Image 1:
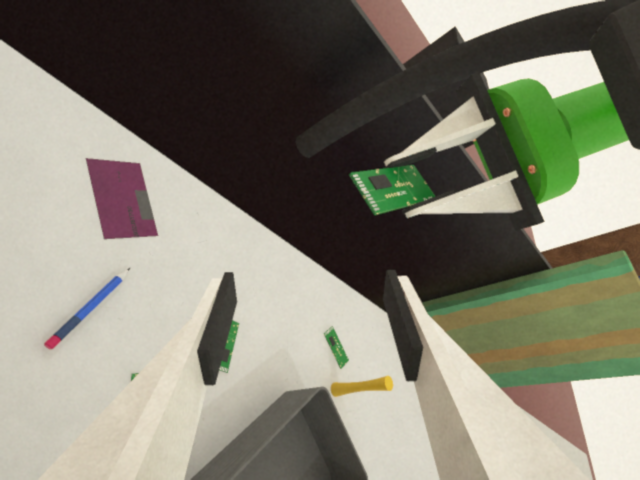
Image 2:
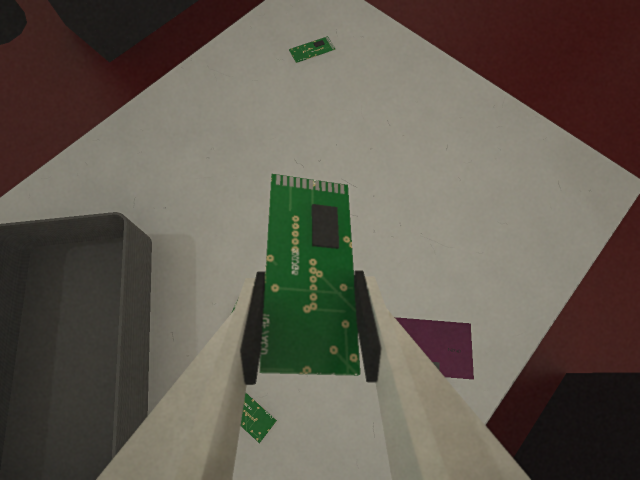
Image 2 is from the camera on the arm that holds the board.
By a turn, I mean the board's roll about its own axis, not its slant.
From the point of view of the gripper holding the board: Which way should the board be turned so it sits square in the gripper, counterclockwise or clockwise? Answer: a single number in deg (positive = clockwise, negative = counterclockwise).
-13
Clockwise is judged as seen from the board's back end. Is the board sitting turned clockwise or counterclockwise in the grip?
clockwise
